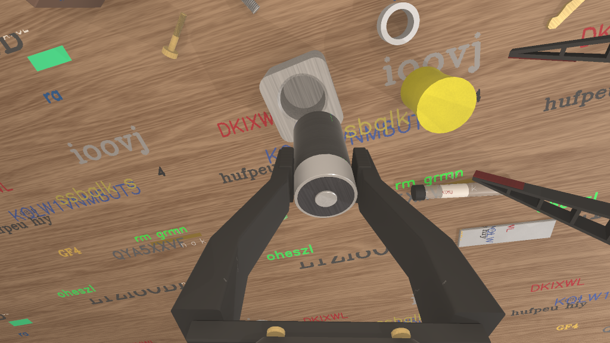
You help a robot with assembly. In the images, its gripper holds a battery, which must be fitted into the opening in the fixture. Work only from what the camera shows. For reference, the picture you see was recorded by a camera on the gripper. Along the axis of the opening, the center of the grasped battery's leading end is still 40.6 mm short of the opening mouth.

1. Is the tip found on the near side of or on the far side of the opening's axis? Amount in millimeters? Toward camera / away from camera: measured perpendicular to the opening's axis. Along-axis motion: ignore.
far side, 10.6 mm

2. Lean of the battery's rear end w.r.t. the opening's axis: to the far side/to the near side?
far side

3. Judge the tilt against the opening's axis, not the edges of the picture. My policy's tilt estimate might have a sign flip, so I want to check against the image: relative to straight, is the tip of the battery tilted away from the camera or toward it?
The tip is tilted toward the camera.

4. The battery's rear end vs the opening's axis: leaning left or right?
right

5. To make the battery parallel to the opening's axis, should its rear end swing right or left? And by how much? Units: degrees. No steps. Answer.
left, 3°
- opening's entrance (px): [302, 99]
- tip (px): [317, 132]
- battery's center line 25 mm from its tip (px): [320, 155]
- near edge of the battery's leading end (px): [318, 110]
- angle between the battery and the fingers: 7°
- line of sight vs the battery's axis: 34°
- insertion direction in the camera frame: [0.02, -0.50, 0.86]
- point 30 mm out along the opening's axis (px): [301, 112]
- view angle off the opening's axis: 16°
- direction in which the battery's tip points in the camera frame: [-0.04, -0.66, 0.75]
